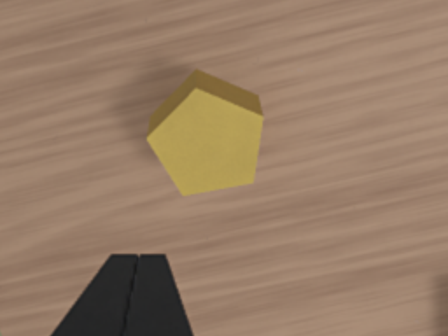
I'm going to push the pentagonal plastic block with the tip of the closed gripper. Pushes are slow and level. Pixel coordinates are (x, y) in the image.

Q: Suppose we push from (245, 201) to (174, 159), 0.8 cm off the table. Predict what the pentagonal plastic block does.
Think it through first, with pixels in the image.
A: In the image, it goes mostly left.
The center of mass is at (208, 133).
The push's line passes below the center of mass.
Pushing left, below the center of mass, turns it clockwise.
Answer: It slides, and turns clockwise by about 30° (seen from above).
